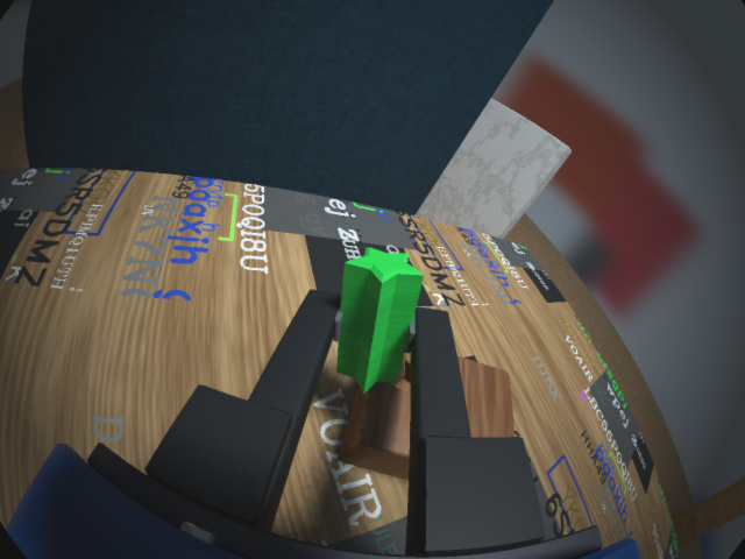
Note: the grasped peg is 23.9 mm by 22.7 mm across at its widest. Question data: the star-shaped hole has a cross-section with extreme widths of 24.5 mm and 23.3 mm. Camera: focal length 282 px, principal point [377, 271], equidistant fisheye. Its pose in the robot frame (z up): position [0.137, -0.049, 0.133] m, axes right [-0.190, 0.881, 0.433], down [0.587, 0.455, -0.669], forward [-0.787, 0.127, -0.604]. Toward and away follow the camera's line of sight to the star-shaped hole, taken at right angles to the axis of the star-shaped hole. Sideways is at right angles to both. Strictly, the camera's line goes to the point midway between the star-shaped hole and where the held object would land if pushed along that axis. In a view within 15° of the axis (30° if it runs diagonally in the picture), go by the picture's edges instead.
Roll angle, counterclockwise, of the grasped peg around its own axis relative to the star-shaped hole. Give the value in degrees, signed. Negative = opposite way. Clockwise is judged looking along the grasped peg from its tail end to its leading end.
3

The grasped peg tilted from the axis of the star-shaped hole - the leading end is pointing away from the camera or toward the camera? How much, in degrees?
Toward, 6°

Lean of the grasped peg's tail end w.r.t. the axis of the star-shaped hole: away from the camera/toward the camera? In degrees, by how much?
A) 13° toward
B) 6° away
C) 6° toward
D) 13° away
B

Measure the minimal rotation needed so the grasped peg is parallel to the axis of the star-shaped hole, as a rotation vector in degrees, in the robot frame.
[-12, 11, 2]

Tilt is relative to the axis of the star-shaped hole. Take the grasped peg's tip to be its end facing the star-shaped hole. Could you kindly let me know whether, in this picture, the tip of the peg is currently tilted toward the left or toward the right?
The tip is tilted toward the right.

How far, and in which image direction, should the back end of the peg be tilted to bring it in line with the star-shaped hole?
15° to the right

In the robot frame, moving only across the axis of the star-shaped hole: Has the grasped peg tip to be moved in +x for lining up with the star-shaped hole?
No

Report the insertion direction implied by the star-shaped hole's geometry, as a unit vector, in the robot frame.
[0.00, 0.14, -0.99]
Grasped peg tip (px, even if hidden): [367, 372]
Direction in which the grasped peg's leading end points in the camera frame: [-0.13, 0.88, 0.45]
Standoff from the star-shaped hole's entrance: 3.0 mm
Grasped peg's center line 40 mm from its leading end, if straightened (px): [404, 309]
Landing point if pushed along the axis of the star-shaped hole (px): [365, 375]
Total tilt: 16°
